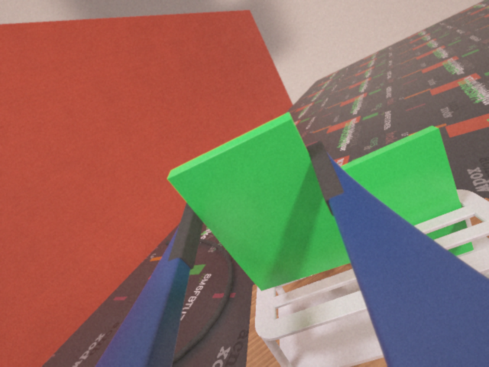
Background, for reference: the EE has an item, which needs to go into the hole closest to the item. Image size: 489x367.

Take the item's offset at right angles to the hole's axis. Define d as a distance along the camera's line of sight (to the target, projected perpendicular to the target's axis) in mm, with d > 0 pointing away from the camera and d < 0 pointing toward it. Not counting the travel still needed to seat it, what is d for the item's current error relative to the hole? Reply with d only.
1.5
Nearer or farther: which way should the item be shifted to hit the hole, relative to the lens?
Nearer
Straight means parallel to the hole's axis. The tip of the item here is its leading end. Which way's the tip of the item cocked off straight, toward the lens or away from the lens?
Away
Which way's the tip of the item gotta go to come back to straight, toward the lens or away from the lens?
Toward
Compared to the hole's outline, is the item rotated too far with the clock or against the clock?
with
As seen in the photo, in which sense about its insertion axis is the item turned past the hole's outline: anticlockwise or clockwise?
clockwise
